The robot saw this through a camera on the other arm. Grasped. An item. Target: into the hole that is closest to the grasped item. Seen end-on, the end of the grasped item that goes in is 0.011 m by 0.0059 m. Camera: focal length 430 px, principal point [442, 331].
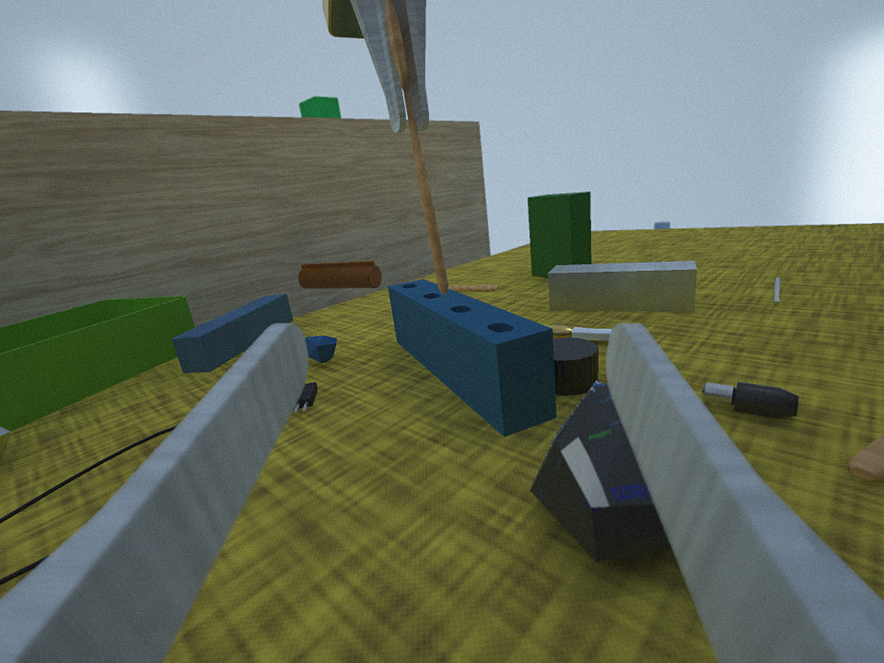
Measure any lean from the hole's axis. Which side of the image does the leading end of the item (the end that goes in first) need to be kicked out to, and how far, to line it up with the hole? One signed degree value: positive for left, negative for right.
3.6°
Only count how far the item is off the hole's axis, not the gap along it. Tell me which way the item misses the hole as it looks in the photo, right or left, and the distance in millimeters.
Left, 8.4 millimeters
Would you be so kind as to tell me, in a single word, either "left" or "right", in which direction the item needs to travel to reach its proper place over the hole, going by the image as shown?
right
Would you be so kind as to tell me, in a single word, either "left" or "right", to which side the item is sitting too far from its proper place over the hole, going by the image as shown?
left
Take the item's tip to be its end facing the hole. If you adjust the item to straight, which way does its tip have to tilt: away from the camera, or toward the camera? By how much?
Toward the camera, 1.5 degrees
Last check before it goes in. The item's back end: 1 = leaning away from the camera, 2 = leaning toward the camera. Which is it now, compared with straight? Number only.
2
